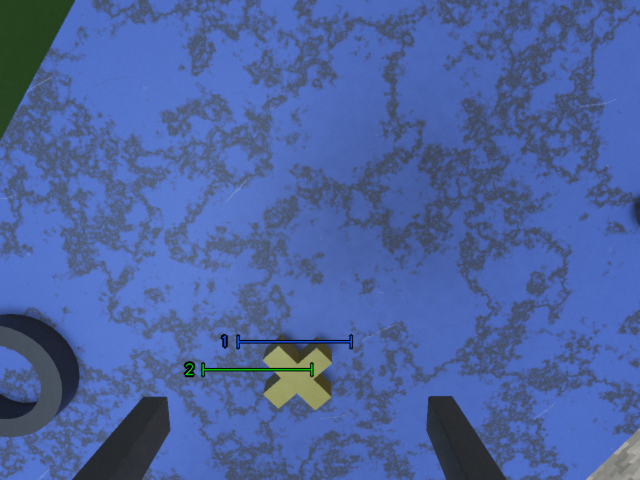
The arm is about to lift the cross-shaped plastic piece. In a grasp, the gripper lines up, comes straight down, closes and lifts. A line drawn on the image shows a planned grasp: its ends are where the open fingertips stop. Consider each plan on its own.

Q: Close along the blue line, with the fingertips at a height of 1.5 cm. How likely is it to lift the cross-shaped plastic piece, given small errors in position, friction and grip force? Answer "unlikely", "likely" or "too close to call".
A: unlikely

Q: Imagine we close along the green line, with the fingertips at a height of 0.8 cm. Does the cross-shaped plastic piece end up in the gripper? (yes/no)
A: no
